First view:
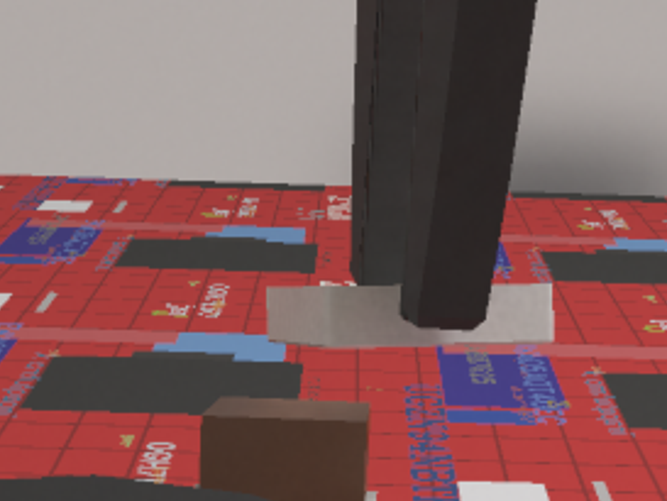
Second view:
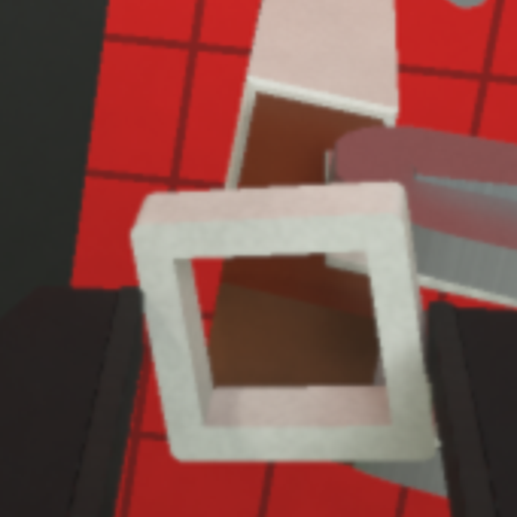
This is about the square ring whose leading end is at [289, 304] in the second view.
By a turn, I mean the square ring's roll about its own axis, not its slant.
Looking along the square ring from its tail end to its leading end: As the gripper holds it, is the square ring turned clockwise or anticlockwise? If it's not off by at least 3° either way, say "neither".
anticlockwise
